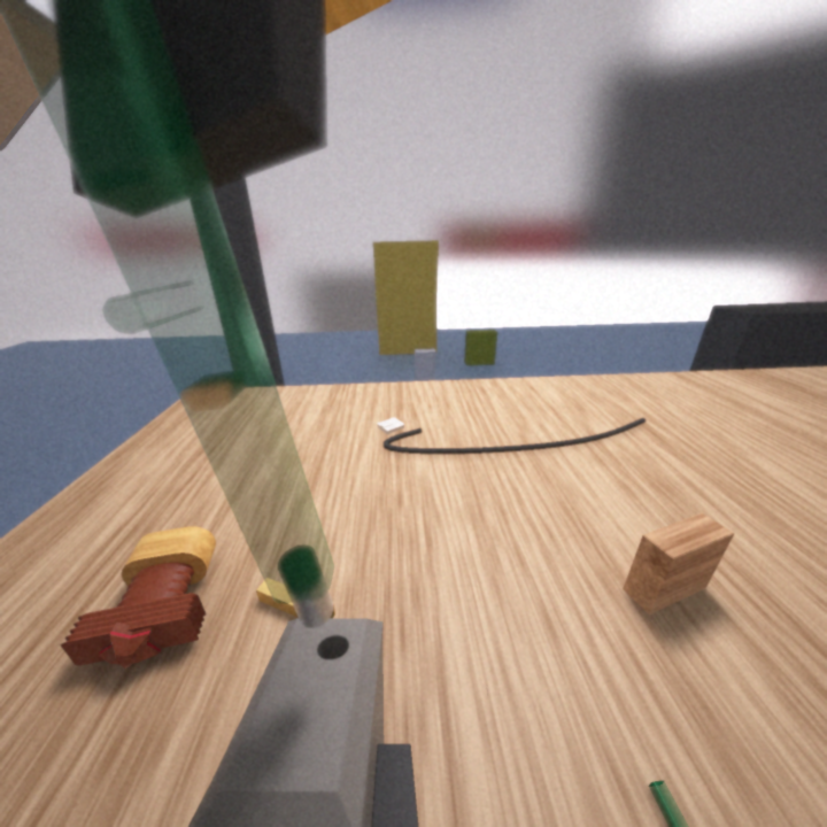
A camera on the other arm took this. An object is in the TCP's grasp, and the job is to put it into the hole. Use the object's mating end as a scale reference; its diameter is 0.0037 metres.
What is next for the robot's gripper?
Swing the object's tail end 12° to the right and 17° away from the viewer, pivoting on its tip. Shift the object 1.8 mm to the right and 7.1 mm away from the viewer. Then guide it straight in.
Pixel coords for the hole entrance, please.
x=333, y=646
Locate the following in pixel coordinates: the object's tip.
x=317, y=612
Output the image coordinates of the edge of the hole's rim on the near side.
x=333, y=659
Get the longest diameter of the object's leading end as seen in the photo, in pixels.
38 px
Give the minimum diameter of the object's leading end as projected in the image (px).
27 px
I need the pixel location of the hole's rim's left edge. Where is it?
x=316, y=649
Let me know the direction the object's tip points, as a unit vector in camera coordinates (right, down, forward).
[0.14, 0.89, 0.44]
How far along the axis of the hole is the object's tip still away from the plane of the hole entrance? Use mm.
10.4 mm
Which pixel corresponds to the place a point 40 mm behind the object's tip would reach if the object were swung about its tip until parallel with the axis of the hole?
x=304, y=232
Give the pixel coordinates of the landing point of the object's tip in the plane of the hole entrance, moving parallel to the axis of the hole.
x=319, y=696
